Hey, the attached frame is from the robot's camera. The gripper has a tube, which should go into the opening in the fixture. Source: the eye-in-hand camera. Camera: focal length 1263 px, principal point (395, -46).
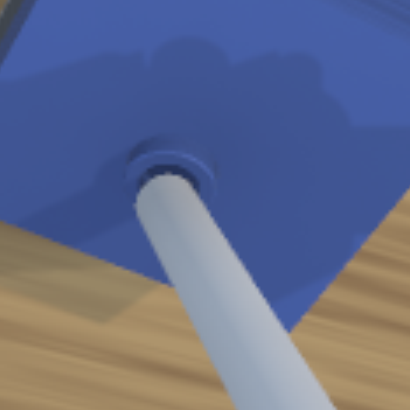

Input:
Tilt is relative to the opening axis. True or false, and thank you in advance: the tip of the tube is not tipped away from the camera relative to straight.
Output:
False
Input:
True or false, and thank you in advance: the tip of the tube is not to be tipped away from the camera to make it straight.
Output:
True
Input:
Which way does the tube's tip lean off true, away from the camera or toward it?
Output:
Away
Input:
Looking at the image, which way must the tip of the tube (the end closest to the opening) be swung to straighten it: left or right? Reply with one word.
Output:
right
